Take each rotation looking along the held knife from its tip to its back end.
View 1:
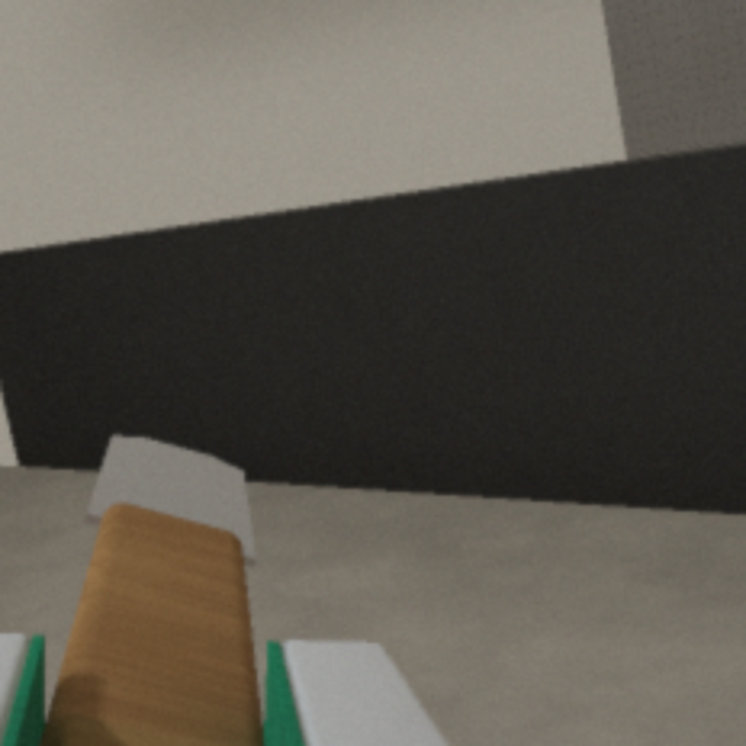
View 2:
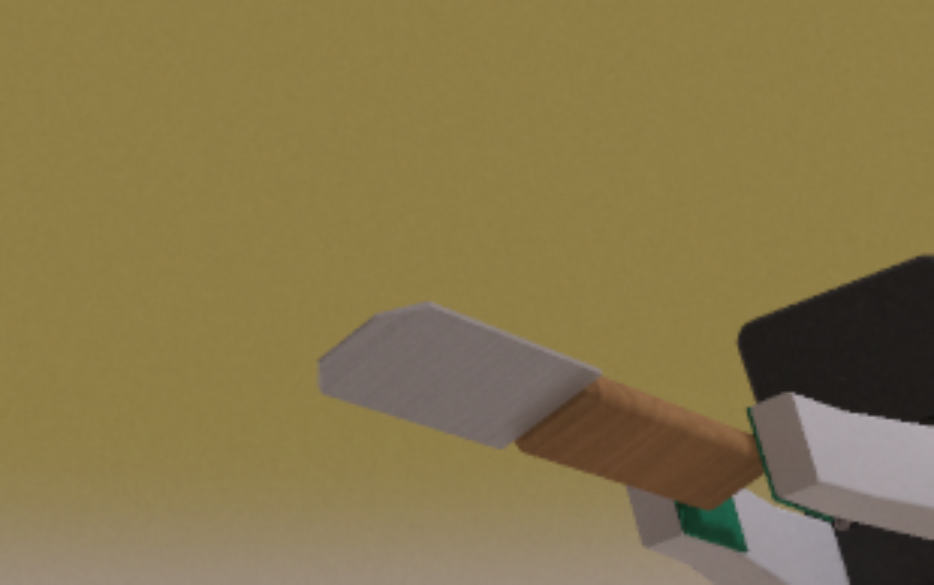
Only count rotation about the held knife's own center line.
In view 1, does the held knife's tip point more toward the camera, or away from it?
away

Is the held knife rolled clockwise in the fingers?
no
